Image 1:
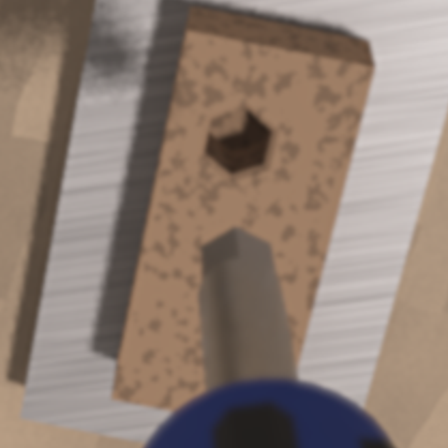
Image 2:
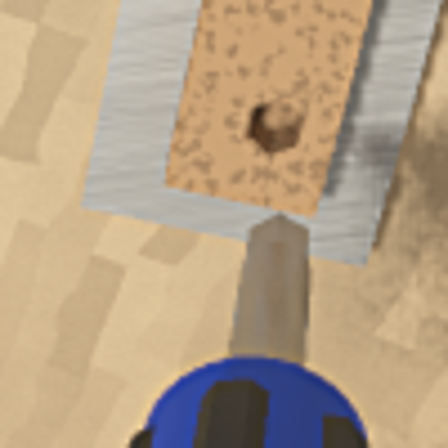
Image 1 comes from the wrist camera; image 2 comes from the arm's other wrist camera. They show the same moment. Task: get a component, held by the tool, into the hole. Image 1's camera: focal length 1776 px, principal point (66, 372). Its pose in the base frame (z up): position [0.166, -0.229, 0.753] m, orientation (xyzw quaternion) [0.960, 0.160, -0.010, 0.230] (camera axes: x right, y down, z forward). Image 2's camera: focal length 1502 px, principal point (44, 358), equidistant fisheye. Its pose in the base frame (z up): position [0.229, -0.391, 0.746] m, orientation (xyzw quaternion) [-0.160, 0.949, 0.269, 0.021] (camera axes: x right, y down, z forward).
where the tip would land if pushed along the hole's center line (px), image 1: (237, 144)
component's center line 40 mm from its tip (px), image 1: (256, 420)
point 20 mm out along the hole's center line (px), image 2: (277, 176)
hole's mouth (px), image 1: (237, 143)
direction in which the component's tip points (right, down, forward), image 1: [0.03, -0.45, 0.89]
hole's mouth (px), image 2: (275, 128)

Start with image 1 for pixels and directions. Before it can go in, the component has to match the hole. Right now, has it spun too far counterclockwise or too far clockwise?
counterclockwise

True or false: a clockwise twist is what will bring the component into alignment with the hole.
True
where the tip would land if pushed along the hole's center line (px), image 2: (275, 128)

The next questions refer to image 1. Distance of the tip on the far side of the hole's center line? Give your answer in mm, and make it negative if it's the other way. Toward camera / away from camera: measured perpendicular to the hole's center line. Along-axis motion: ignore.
0.1
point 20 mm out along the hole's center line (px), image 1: (237, 192)
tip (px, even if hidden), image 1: (235, 261)

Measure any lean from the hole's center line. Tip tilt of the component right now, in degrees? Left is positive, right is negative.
+3°

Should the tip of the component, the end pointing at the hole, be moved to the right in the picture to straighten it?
Yes
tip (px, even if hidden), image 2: (279, 242)
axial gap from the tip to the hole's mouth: 43.5 mm
